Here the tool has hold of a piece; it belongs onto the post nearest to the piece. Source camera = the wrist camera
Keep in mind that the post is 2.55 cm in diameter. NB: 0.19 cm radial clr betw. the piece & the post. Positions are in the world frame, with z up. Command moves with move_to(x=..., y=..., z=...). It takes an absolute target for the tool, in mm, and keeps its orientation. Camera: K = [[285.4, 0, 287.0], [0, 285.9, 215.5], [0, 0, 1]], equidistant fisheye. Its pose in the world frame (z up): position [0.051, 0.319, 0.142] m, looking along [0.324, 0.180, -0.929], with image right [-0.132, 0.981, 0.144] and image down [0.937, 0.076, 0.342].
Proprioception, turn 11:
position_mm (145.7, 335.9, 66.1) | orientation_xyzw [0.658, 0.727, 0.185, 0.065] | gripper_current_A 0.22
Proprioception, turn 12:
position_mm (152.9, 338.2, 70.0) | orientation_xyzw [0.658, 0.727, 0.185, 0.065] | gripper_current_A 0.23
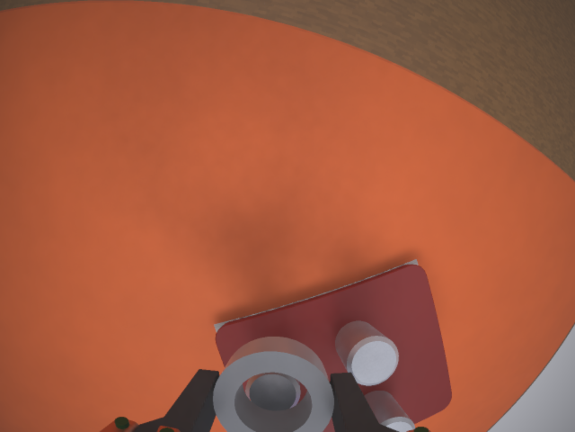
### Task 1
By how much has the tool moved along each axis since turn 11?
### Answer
(7.2, 2.3, 3.9)
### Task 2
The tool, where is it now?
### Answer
(152.9, 338.2, 70.0)
